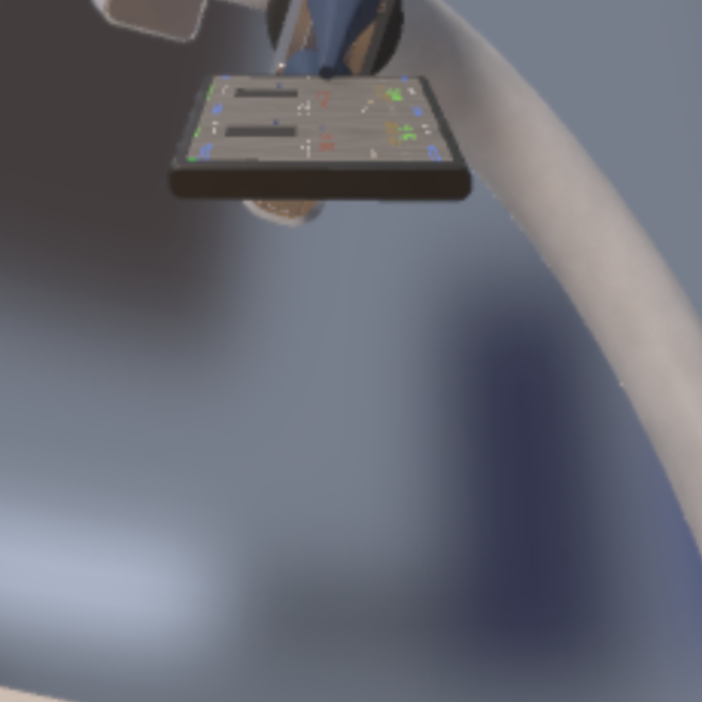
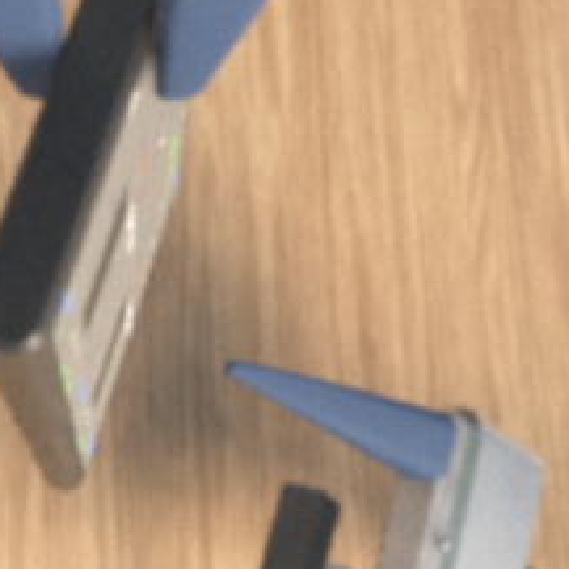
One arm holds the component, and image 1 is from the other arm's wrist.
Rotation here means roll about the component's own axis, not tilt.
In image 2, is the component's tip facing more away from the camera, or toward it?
Away
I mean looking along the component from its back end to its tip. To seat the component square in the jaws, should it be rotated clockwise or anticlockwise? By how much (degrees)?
18° anticlockwise
